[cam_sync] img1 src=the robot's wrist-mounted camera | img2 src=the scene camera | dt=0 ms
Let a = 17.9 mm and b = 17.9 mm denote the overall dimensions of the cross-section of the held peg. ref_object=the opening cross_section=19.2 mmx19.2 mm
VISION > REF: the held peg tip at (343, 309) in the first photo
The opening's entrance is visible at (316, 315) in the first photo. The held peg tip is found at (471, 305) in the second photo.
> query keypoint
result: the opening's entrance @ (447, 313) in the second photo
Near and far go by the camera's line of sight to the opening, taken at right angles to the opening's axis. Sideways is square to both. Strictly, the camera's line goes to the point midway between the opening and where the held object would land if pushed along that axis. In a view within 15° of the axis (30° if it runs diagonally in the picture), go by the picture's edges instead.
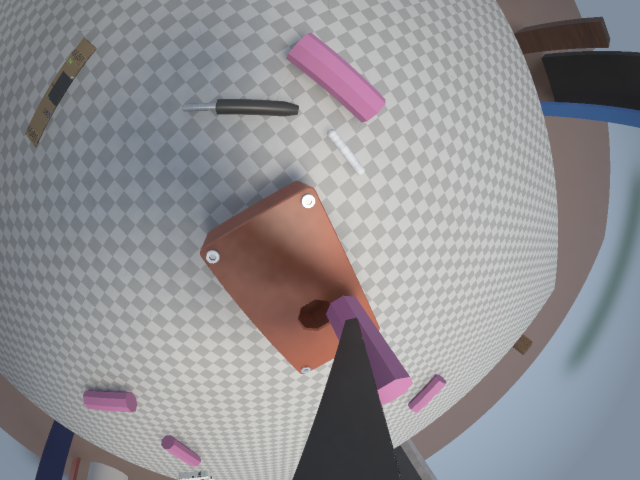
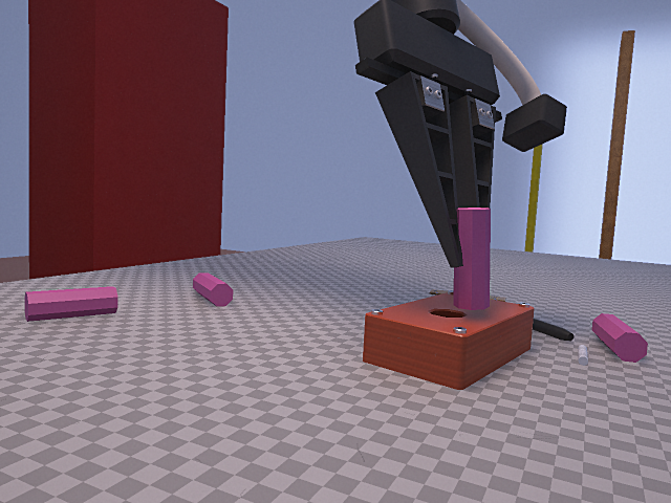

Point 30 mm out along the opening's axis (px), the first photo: (334, 352)
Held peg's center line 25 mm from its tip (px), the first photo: (362, 342)
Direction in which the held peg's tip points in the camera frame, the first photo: [-0.28, -0.40, 0.87]
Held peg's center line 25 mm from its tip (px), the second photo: (471, 261)
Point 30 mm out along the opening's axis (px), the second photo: (451, 261)
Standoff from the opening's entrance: 0.007 m
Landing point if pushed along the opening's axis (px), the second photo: (470, 317)
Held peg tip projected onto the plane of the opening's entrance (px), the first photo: (339, 303)

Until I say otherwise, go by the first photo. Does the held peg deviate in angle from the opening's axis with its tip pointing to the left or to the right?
Right

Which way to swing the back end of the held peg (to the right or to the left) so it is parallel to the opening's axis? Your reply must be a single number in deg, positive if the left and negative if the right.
-2

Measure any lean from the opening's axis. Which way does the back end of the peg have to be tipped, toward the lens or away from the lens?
Toward the lens
